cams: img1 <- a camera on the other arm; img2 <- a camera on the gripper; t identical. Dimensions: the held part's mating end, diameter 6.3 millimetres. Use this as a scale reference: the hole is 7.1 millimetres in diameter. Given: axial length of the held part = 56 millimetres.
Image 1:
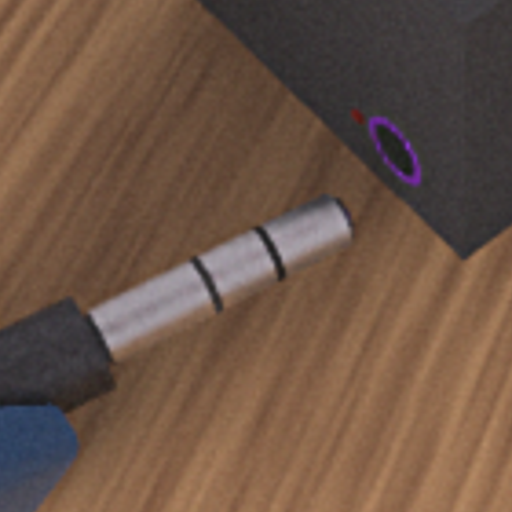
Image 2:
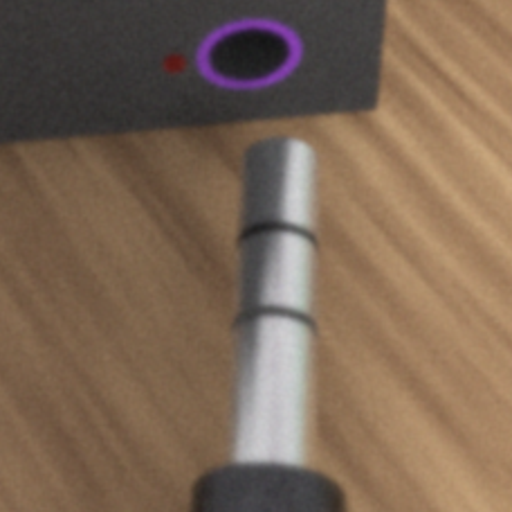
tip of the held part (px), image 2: (280, 153)
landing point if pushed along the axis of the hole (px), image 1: (405, 172)
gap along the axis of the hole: 8.6 mm
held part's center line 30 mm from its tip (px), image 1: (92, 341)
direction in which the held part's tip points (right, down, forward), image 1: [0.86, -0.43, 0.28]
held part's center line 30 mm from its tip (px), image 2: (268, 497)
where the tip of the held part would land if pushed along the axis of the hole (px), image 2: (267, 72)

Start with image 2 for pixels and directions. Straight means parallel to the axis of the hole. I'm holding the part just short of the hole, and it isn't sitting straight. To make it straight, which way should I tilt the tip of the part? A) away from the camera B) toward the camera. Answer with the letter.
B

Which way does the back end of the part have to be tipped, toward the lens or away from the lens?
Away from the lens

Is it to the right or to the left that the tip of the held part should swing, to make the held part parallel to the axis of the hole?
left

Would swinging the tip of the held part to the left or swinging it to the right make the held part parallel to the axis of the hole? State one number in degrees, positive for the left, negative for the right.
8.6
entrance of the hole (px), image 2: (249, 54)
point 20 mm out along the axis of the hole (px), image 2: (279, 256)
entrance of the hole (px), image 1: (395, 150)

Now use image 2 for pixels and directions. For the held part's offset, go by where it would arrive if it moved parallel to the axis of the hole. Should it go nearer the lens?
Yes
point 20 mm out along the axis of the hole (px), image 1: (249, 252)
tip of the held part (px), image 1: (344, 215)
